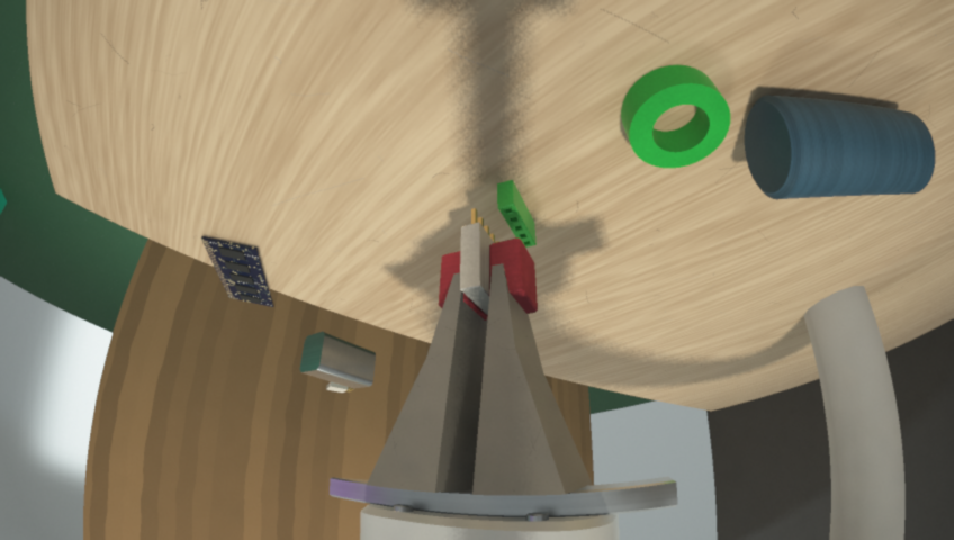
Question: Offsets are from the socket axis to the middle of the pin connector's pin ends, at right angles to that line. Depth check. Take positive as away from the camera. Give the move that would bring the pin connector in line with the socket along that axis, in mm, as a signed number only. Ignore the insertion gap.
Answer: +4.4
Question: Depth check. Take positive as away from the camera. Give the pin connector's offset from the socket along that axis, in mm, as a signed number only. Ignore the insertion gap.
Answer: -4.4
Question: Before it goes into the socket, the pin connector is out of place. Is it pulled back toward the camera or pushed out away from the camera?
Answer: Pulled back
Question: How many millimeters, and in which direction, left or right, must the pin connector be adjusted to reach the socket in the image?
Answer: 11.1 mm, right
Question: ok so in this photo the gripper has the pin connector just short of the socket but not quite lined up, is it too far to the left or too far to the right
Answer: too far to the left
